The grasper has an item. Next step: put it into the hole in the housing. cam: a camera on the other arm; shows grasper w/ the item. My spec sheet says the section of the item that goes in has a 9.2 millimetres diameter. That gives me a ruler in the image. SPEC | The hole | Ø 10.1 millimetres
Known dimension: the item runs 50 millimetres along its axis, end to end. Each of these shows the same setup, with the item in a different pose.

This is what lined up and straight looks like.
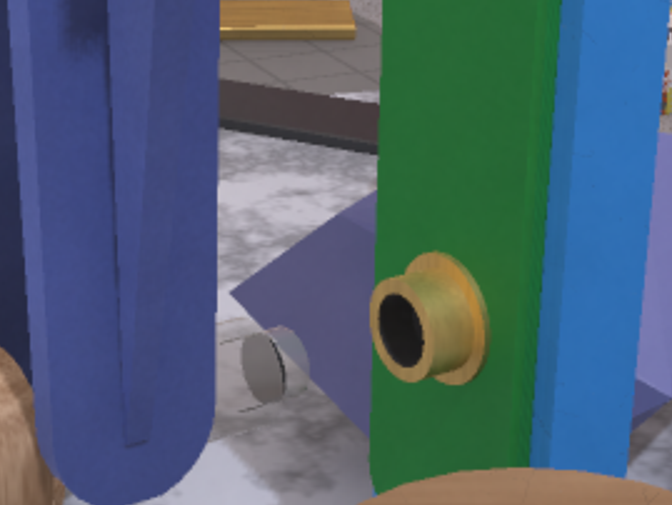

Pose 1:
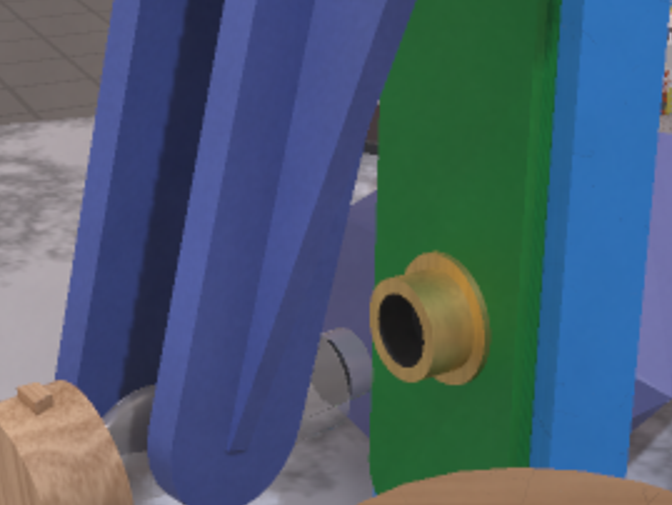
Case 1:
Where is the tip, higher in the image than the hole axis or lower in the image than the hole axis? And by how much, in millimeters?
2.1 mm lower
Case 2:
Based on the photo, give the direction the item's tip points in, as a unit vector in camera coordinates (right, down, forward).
[0.85, -0.31, 0.43]

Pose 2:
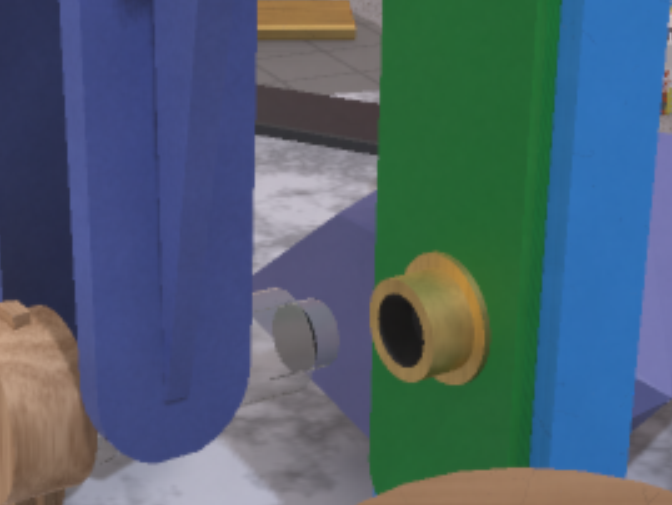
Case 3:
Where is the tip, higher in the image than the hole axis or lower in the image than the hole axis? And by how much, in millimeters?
2.6 mm higher
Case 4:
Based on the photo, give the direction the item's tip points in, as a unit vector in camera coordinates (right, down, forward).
[0.86, -0.18, 0.48]

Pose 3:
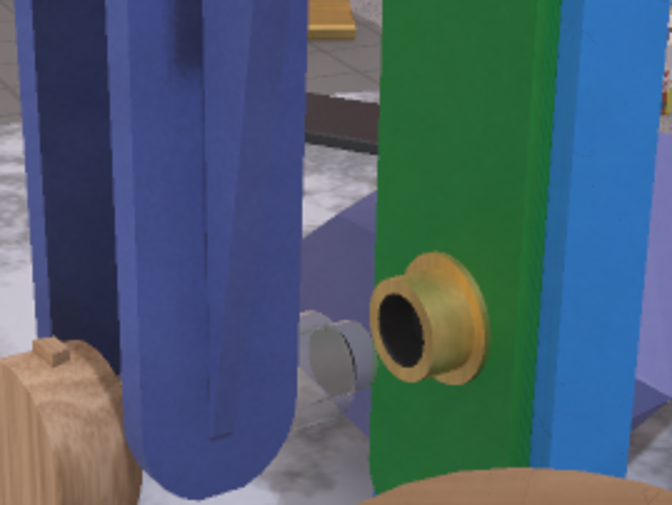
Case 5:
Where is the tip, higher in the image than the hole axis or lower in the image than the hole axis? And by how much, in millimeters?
1.4 mm lower
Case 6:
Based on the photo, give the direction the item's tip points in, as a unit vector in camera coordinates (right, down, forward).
[0.84, -0.21, 0.49]

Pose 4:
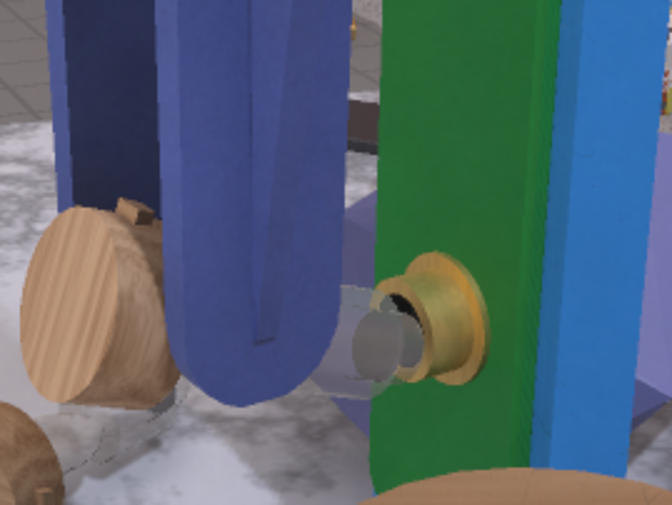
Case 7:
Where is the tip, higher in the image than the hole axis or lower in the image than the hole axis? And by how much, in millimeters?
2.4 mm lower
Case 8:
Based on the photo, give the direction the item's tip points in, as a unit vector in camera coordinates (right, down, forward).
[0.83, 0.13, 0.55]

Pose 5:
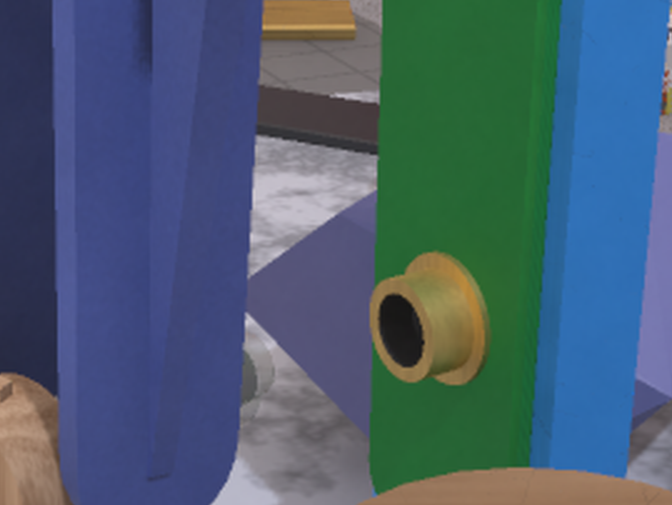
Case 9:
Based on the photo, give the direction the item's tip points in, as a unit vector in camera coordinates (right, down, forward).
[0.67, -0.26, 0.69]

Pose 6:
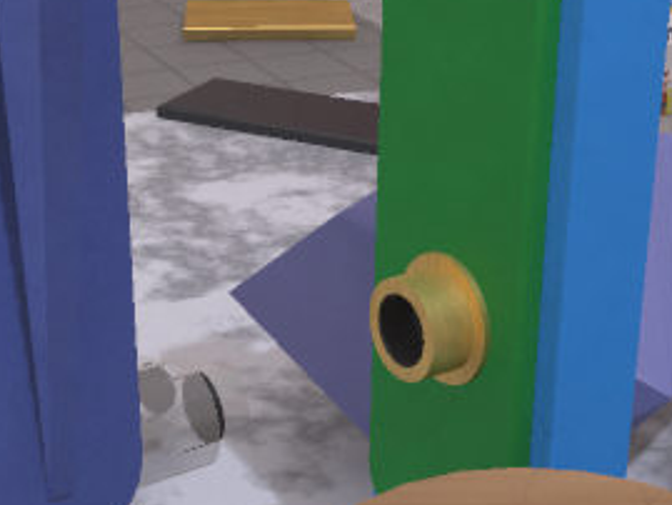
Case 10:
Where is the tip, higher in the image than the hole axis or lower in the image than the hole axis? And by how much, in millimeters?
2.6 mm lower
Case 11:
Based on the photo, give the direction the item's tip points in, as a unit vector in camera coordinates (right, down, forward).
[0.87, -0.24, 0.44]

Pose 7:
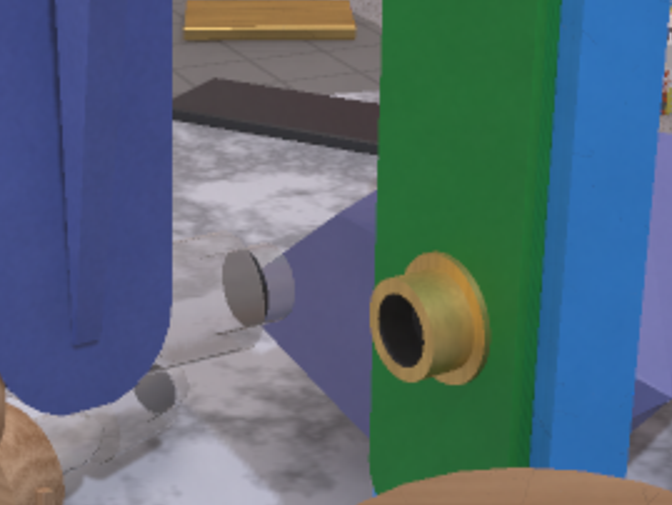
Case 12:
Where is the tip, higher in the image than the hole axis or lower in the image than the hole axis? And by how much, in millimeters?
9.9 mm higher
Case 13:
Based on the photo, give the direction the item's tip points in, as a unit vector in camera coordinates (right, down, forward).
[0.87, -0.19, 0.45]
